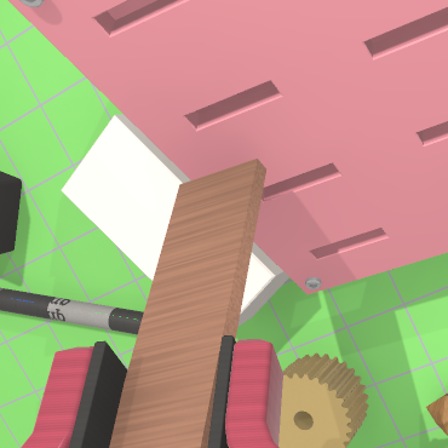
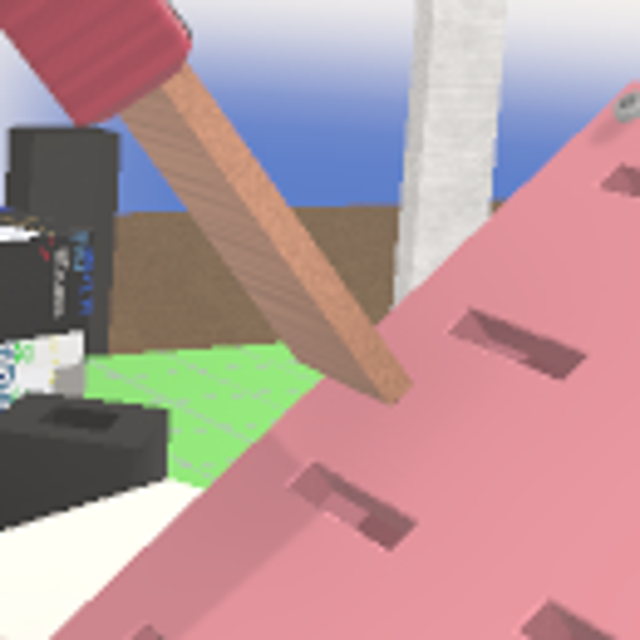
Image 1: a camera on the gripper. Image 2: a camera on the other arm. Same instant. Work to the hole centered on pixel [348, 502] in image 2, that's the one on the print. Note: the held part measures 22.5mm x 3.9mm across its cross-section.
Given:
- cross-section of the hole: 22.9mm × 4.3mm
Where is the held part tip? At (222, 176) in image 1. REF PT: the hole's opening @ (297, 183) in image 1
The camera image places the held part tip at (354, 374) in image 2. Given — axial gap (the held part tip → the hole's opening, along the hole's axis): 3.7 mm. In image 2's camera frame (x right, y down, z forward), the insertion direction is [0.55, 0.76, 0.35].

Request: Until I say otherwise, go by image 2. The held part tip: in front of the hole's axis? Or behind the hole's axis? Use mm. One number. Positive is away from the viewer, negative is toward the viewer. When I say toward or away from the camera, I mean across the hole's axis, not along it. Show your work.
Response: Image 2: tip at (354, 374), hole at (348, 502)
Image 1: tip at (222, 176), hole at (297, 183)
Let g be the gap along the axis, d the offset away from image 2's camera, and s the offset to the right in image 2
s ≈ 9.4 mm
In image 2 it looks 11.5 mm out along the axis: 0.83 g + 0.56 d - 0.01 s = 11.5
In image 1 it looks -17.7 mm across the axis (right is positive): -0.94 d - 0.35 s = -17.7
Solving: g = 3.6 mm, d = 15.3 mm
Answer: 15.3
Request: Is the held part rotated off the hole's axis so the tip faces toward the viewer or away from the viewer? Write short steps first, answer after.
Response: If it were straight, the held part would be seen about 59° from end-on
It's seen about 61° from end-on
Its back end leans 61 - 59 = 2° away from the viewer, so its tip points toward the viewer
Answer: Toward
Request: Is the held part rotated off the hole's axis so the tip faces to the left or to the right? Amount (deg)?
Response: 0°
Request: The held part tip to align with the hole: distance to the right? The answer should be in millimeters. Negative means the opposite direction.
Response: -9.4
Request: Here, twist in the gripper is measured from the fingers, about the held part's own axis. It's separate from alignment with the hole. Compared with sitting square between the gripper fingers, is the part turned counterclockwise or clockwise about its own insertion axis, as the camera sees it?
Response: Counterclockwise
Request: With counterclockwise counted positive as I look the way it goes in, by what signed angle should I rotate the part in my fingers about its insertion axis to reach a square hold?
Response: -23°
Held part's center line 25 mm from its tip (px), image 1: (203, 257)
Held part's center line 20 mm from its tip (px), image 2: (265, 249)
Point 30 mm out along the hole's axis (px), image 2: (206, 311)
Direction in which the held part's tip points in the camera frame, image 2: [0.56, 0.77, 0.31]
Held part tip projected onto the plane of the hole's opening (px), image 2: (370, 396)
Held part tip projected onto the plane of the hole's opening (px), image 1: (224, 165)
